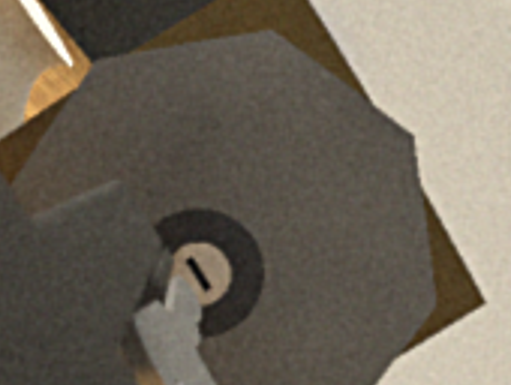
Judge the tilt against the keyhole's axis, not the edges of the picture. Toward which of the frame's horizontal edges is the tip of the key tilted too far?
Toward the top edge
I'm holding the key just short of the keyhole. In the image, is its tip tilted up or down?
Up
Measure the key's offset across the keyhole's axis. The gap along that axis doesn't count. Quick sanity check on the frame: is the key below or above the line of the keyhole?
Above
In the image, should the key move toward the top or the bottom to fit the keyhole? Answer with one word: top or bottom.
bottom
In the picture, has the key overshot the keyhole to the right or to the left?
It has overshot to the left.
